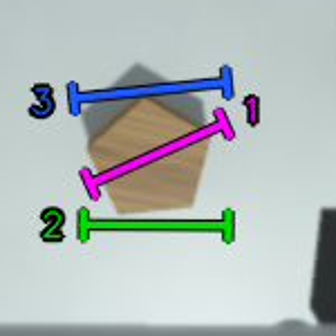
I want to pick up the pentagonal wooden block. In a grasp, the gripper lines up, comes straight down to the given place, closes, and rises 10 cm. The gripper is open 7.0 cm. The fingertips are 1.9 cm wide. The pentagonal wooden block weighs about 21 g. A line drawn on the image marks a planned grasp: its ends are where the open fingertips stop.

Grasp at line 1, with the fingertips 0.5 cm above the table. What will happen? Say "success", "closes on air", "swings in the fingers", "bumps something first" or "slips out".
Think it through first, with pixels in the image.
Open fingertips: [90, 183] and [224, 123]
Way in: clear.
The fingers overlap it by 1.2 cm from their tips.
Width at the pads: 5.4 cm
Once gripped, the pads press on it head-on.
Weight: about 21 g
Center of mass: [149, 157], 0.2 cm horizontally from the middle of where it's gripped
The pads can hold that.
Answer: success
